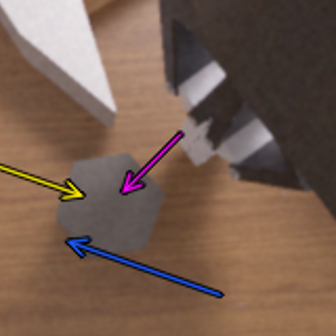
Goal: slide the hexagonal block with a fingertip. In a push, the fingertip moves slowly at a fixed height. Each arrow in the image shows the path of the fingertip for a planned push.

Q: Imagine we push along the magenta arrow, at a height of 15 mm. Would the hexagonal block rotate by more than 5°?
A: No.
